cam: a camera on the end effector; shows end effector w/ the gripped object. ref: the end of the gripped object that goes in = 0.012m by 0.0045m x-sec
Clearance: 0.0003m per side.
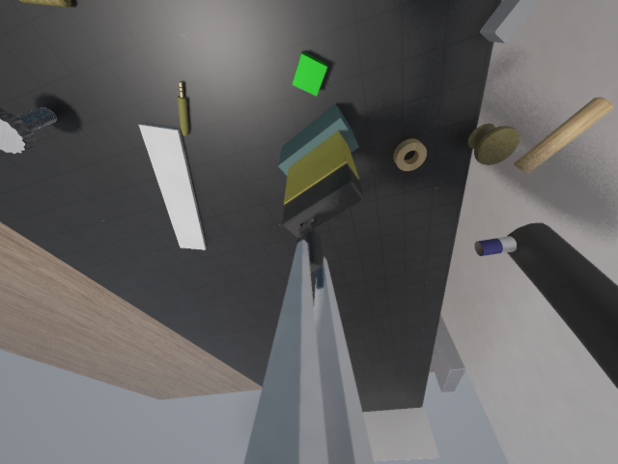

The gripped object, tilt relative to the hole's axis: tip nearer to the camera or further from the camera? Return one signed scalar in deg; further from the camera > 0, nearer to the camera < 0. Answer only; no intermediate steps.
-5.9

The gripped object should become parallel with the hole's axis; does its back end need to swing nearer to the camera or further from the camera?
Nearer

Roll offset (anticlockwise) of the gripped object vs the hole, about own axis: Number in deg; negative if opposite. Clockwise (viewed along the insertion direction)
2.5

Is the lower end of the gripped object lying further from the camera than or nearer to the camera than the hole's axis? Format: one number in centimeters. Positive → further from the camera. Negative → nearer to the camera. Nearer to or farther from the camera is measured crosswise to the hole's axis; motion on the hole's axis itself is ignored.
0.09

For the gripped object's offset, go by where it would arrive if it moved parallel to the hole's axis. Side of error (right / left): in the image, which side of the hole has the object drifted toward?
Left

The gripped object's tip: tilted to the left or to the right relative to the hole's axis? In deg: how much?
5.0° left

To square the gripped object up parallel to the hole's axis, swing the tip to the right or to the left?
Right

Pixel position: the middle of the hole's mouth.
(308, 222)

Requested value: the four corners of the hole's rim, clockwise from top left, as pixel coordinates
(299, 224), (312, 216), (316, 220), (303, 228)

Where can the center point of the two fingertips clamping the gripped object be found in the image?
(312, 250)

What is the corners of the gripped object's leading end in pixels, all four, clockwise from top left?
(298, 228), (310, 220), (314, 223), (302, 231)

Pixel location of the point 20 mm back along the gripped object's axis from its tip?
(308, 247)

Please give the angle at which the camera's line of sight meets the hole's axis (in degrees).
40.2

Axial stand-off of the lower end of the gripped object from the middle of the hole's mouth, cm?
0.29 cm

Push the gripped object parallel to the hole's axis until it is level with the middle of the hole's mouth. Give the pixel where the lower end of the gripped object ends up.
(306, 223)

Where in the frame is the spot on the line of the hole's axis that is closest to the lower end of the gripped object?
(308, 225)

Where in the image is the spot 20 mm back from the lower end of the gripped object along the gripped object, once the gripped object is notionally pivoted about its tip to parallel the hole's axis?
(306, 245)
